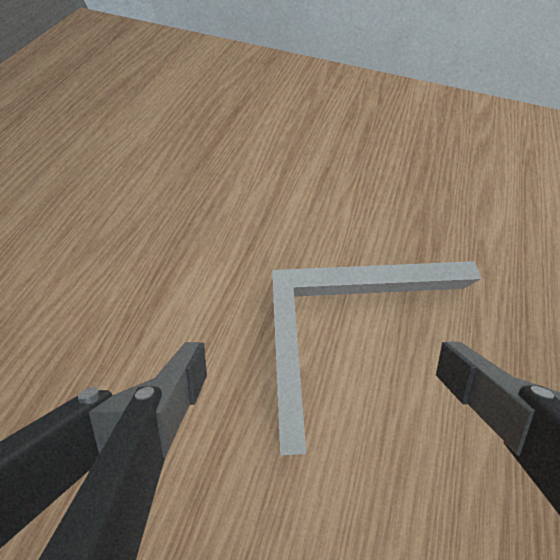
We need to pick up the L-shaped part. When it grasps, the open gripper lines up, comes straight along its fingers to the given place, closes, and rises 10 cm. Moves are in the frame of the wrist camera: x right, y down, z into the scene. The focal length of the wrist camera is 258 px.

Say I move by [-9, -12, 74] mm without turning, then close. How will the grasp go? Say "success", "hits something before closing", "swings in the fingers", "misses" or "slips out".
success

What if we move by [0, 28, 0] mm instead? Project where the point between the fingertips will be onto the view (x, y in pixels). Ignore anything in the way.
[322, 426]

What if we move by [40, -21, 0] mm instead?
[421, 306]

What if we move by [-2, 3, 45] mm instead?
[306, 339]

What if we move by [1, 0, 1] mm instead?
[324, 358]
